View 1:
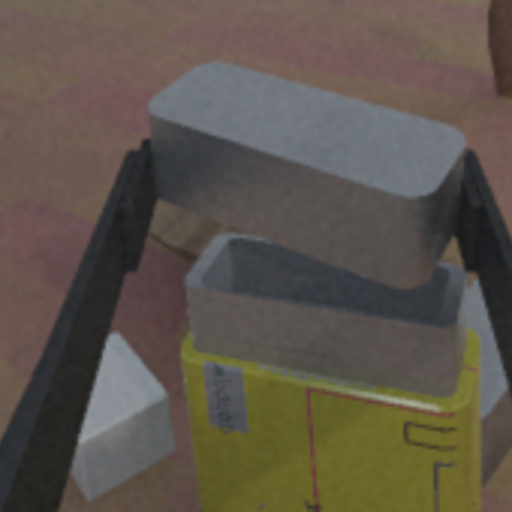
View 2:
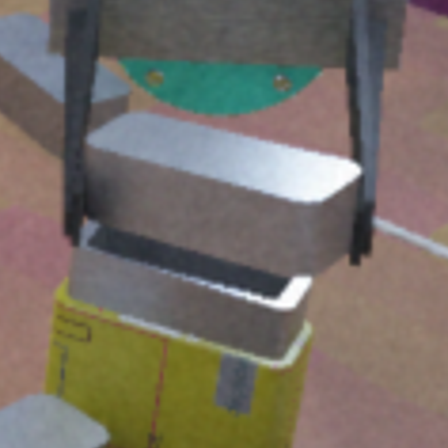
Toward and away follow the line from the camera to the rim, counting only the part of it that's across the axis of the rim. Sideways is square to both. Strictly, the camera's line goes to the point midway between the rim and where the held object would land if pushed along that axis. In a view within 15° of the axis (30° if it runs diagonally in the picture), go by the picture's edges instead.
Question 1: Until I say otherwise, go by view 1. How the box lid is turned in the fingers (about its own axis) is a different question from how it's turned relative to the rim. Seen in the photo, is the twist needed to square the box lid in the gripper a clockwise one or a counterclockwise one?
It's a counterclockwise twist.
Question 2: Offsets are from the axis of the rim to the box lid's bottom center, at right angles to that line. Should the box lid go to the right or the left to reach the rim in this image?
The right
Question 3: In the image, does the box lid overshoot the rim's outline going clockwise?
Yes.
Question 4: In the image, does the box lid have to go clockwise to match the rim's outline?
No.
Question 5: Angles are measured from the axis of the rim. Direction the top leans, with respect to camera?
Toward the camera.
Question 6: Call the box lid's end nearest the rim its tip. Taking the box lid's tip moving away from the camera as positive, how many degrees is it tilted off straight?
6.2°
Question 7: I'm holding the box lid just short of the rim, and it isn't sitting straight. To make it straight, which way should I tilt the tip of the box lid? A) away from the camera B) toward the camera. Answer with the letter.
B
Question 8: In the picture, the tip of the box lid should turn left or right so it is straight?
right
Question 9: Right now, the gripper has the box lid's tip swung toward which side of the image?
Left
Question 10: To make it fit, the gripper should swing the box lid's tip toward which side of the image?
Right
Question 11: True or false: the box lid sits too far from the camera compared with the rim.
True
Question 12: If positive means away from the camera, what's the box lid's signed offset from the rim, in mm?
+6 mm
